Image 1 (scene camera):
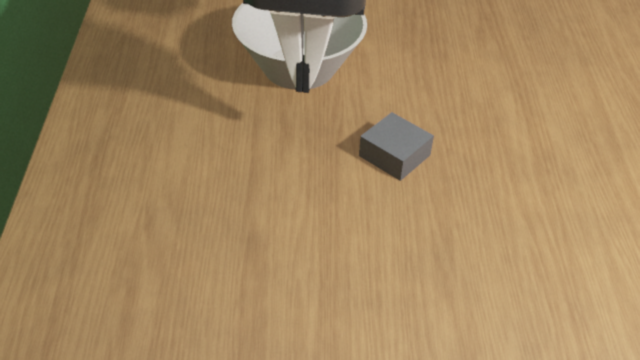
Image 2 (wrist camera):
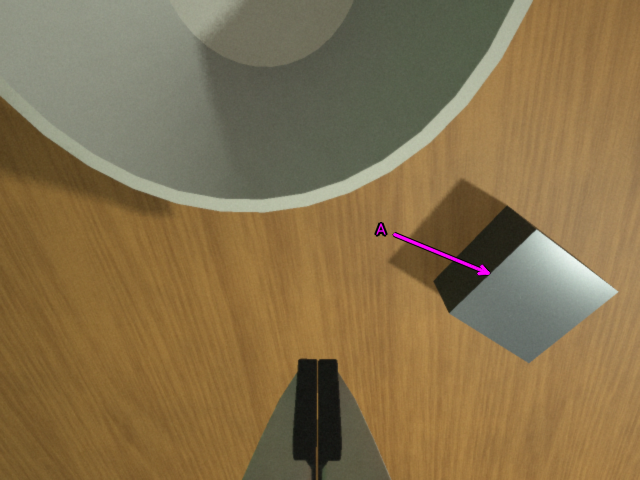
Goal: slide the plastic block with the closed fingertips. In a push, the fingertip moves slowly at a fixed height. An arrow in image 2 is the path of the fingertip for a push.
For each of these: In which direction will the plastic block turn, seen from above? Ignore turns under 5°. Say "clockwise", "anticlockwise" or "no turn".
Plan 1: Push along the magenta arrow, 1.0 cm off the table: no turn
